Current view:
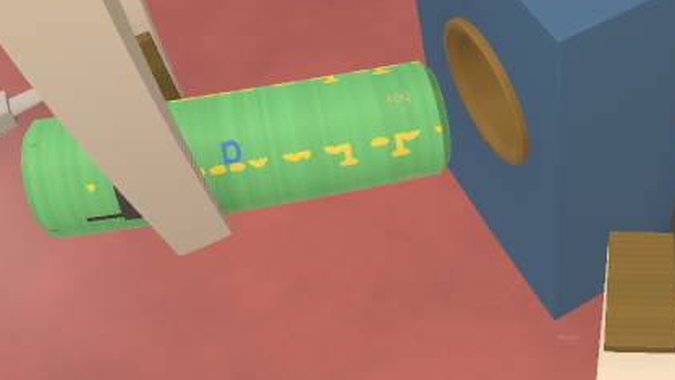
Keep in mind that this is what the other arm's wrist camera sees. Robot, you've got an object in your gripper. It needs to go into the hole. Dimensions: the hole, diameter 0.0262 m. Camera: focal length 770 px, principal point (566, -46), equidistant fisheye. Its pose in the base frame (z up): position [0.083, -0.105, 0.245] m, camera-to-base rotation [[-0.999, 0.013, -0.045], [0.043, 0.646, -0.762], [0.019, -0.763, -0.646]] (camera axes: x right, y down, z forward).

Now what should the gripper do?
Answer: Tilt the object's tail end 13.3° toward the bottom of the picture, pivoting on its tip. Shift the object 5 mm nearer to the camera. Then push it straight in.
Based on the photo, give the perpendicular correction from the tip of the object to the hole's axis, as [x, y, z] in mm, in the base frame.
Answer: [-1.4, 2.4, 4.1]
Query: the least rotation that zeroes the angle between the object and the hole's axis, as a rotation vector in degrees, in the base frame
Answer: [-4, 7, 11]
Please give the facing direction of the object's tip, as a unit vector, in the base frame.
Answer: [-0.93, -0.34, -0.13]
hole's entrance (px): (480, 94)
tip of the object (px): (436, 115)
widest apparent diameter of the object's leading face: 95 px
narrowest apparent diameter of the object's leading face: 19 px
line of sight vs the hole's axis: 74.5°
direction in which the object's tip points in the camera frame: [0.91, -0.13, 0.39]
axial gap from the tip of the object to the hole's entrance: 9 mm
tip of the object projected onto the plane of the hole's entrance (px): (475, 97)
